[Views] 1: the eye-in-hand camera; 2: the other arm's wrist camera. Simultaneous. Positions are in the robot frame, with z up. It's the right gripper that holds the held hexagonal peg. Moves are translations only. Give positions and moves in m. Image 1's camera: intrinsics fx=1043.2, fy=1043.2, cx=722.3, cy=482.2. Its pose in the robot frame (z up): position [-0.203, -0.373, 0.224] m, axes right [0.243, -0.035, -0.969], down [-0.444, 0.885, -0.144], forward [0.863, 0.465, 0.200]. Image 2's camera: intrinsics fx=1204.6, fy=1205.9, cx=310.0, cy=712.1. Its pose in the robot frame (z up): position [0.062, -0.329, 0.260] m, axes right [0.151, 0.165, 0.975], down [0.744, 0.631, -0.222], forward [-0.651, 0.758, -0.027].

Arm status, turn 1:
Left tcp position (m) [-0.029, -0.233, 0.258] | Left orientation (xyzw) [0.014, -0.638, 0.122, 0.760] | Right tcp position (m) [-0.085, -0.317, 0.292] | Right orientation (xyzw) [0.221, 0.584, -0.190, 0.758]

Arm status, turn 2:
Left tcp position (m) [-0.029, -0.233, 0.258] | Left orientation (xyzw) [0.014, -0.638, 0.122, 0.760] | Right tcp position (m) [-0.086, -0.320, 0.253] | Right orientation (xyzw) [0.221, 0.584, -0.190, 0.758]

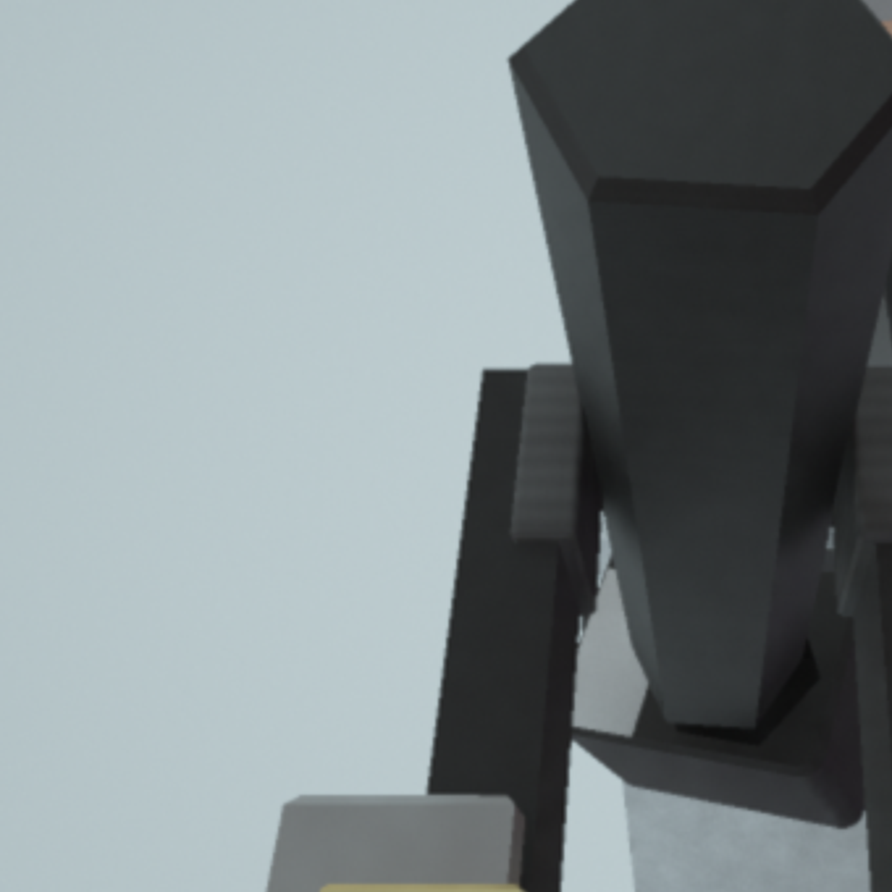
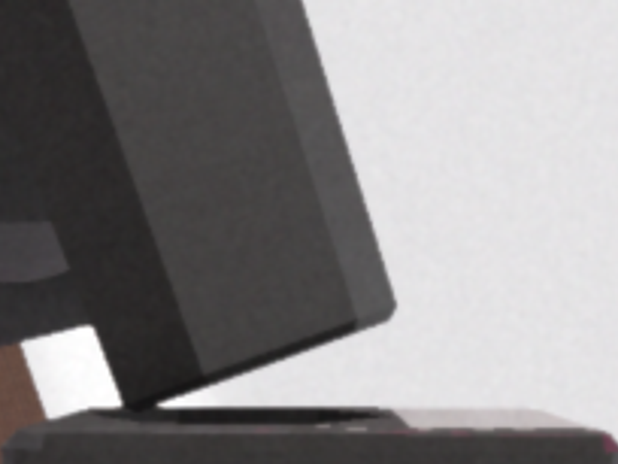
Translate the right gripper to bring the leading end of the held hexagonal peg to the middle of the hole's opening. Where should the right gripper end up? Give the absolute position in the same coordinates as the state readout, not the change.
[-0.084, -0.316, 0.249]
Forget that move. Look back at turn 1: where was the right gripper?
[-0.085, -0.317, 0.292]
